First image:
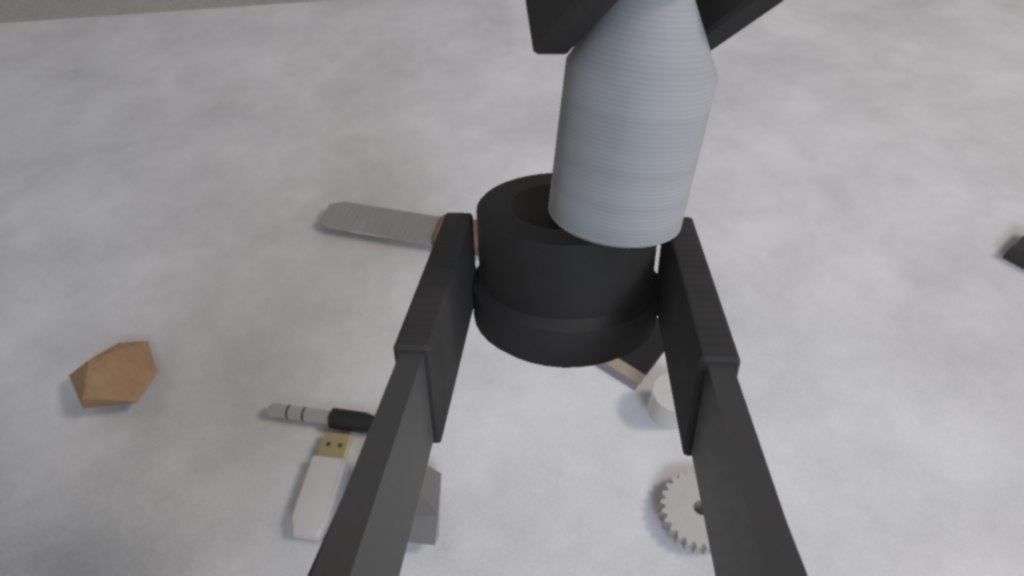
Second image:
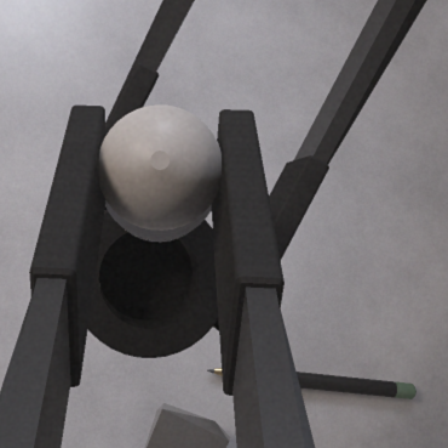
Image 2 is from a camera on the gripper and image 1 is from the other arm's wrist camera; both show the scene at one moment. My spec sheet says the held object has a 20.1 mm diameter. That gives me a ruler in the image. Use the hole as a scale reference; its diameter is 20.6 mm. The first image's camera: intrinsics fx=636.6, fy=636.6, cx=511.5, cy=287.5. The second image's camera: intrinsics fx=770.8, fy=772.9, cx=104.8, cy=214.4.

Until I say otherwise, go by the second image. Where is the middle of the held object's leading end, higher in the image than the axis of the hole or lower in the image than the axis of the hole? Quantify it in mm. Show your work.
Leading end at (158, 190), hole at (149, 278)
Gap along the axis ≈ 5.2 mm
Pushed straight in, it lands at (156, 191)
Its miss has a component of 87.2 px toward the top of the picture
Scale that way ≈ 4.96 px/mm
Offset = 87.2 / 4.96 = 17.6 mm
Answer: 17.6 mm higher
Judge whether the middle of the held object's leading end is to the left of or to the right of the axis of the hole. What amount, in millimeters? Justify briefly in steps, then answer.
Leading end at (158, 190), hole at (149, 278)
Gap along the axis ≈ 5.2 mm
Pushed straight in, it lands at (156, 191)
Its miss has a component of 7.1 px right
Scale that way ≈ 4.94 px/mm
Offset = 7.1 / 4.94 = 1.4 mm
Answer: 1.4 mm right
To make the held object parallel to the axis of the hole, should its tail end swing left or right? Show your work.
Leading end at (158, 190)
30 mm back along its center line: (159, 174)
If it were straight, that would be at (174, 186)
The difference has a component of 15.0 px left
At about 6.38 px/mm, that's 15.0 / 6.38 = 2.4 mm
Its tail end leans asin(2.4 / 30) = 5° that way, so its leading end points right
Answer: right
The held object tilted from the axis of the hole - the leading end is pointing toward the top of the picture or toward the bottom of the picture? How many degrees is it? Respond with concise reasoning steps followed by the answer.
Leading end at (158, 190)
30 mm back along its center line: (159, 174)
If it were straight, that would be at (174, 186)
The difference has a component of 11.8 px toward the top of the picture
At about 6.41 px/mm, that's 11.8 / 6.41 = 1.8 mm
Its tail end leans asin(1.8 / 30) = 3° that way, so its leading end points toward the bottom of the picture
Answer: 3° down
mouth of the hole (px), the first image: (567, 204)
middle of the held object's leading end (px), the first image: (613, 217)
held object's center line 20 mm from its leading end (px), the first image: (638, 83)
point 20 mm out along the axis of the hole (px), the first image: (570, 90)
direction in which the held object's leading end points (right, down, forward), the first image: [-0.08, 0.84, 0.54]
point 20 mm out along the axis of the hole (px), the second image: (157, 288)
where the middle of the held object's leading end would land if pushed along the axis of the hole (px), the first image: (611, 247)
